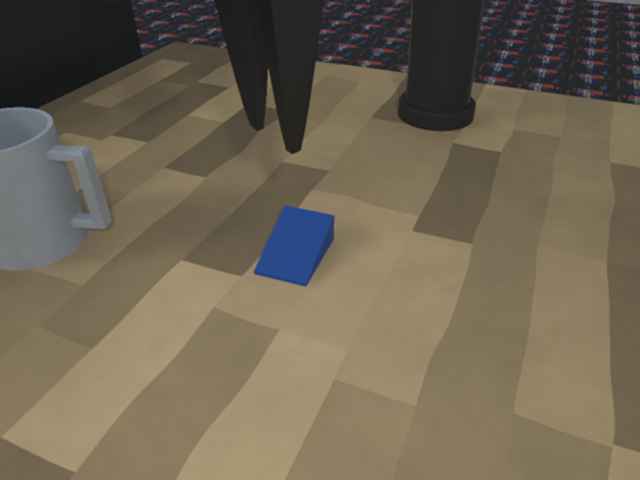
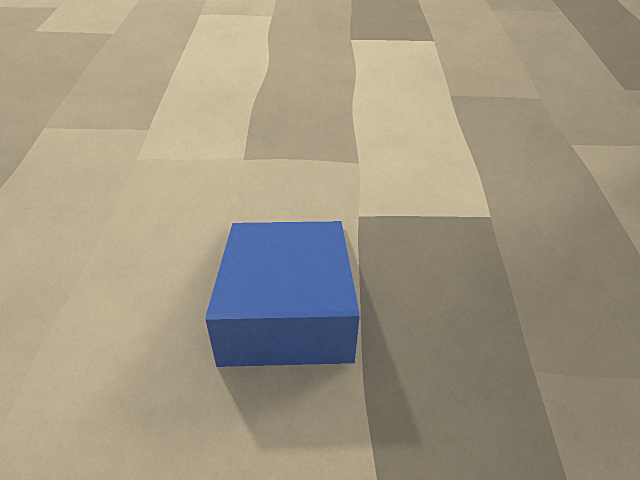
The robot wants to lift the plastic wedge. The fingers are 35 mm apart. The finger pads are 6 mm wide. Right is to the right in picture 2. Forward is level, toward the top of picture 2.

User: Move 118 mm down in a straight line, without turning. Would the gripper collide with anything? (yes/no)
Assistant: yes
